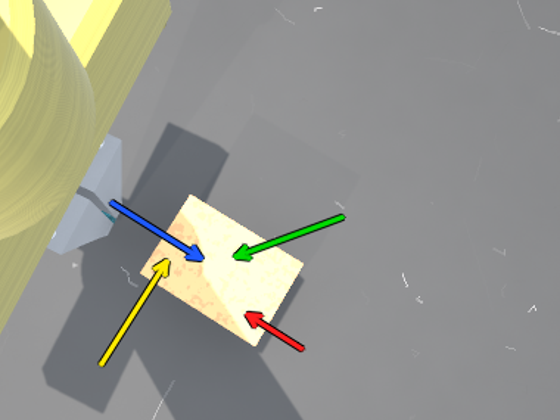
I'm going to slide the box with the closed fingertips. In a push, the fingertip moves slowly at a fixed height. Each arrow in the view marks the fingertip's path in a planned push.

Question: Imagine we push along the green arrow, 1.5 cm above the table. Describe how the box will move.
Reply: It slides along with almost no turn.
